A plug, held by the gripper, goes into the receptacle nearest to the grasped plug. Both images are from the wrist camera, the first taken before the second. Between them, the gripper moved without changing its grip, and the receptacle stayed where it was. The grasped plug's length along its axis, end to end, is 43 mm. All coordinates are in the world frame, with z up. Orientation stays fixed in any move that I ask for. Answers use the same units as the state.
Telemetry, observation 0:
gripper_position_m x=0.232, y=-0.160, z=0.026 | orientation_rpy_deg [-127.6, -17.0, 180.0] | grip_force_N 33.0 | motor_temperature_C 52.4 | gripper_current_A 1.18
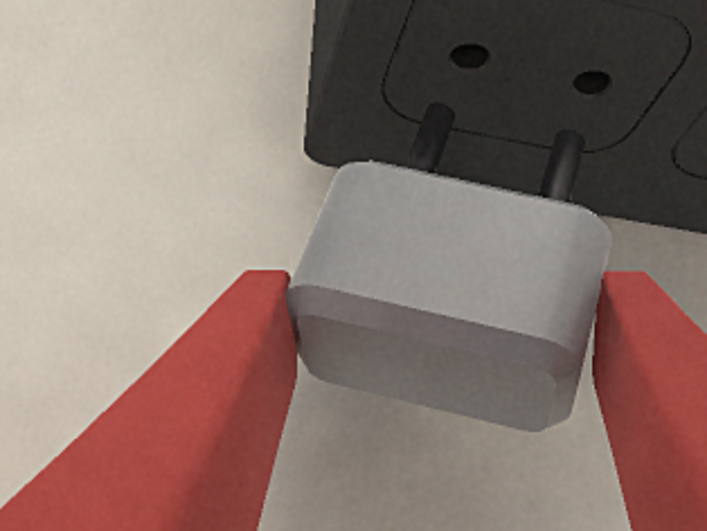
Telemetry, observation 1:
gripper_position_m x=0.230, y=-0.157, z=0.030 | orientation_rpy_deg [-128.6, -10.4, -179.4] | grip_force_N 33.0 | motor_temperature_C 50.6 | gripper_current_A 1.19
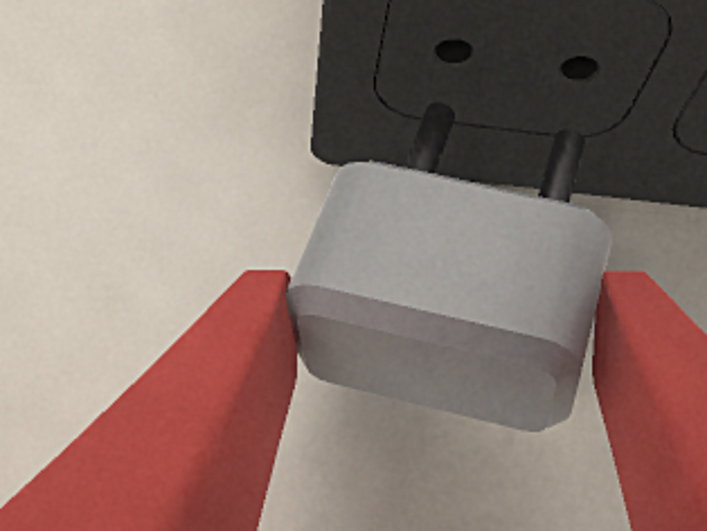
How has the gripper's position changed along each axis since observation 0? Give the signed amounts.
x=-0.002, y=0.003, z=0.004
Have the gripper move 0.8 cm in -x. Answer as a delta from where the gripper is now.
x=-0.008, y=0.000, z=0.000
